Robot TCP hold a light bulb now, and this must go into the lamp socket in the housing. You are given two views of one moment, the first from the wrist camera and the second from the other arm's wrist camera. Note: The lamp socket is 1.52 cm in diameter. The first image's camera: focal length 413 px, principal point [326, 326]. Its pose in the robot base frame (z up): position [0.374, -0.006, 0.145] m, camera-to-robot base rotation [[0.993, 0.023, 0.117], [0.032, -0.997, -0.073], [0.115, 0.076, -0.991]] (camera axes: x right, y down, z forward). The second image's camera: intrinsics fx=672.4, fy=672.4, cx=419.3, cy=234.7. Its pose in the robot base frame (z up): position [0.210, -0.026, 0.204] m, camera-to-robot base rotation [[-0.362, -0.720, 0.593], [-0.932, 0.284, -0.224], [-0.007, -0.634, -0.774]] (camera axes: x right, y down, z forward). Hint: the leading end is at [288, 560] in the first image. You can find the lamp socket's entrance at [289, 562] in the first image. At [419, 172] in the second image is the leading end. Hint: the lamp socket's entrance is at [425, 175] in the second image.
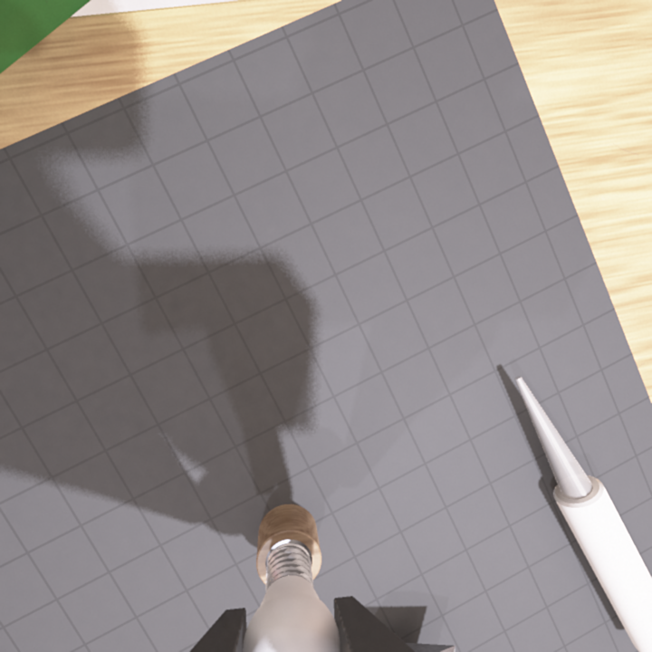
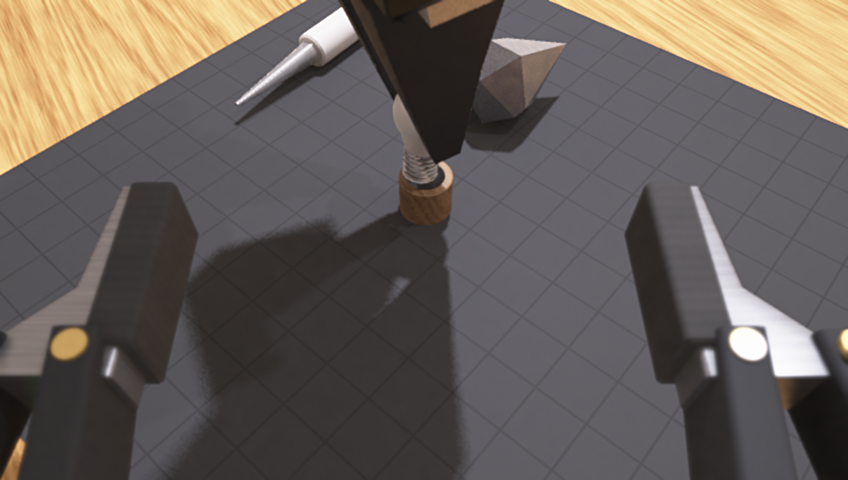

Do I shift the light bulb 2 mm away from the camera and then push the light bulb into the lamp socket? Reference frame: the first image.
Not yet. Swing the light bulb's rear end 6 degrees toward the camera, pivoting on its leading end. Then make that move, and guide it straight in.
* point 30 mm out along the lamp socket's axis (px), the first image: [292, 638]
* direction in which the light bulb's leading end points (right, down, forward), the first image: [-0.11, -0.18, 0.98]
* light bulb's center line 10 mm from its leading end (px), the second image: [422, 152]
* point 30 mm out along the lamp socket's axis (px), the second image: [425, 116]
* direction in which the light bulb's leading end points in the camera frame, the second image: [-0.09, 0.66, 0.74]
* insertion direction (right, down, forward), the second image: [0.01, 0.63, 0.77]
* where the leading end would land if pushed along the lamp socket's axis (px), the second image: [420, 177]
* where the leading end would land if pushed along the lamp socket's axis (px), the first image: [288, 554]
